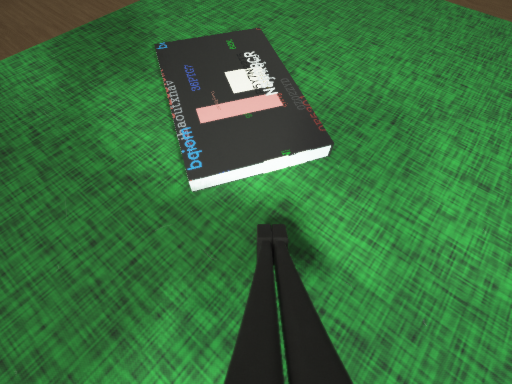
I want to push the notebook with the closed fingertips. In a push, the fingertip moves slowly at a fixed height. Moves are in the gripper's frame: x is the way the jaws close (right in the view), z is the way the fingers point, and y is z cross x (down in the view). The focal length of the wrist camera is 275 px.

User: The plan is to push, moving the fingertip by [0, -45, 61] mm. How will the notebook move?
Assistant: It slides, and turns counterclockwise by about 5° (seen from above).

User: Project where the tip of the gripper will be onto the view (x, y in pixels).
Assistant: [268, 131]

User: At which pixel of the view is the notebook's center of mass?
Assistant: [232, 94]

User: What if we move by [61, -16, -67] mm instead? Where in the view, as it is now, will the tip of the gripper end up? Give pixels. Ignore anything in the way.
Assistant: [503, 313]
